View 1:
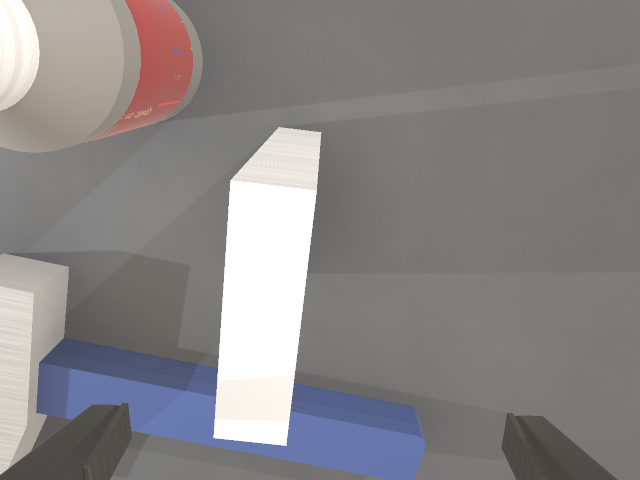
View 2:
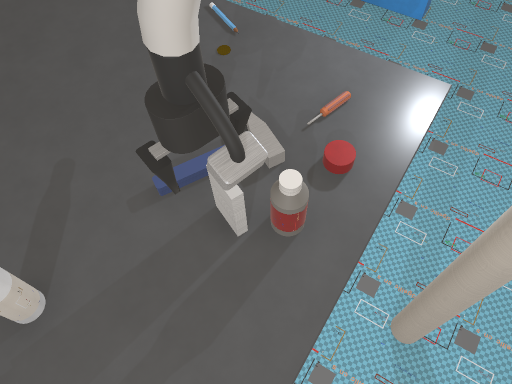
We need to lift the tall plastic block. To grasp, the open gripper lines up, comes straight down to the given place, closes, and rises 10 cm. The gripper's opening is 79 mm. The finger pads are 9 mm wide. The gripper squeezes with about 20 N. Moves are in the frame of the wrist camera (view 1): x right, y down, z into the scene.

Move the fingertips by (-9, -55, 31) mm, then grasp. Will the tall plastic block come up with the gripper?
Yes.

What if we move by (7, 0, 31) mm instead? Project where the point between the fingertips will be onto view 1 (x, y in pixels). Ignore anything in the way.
(341, 384)
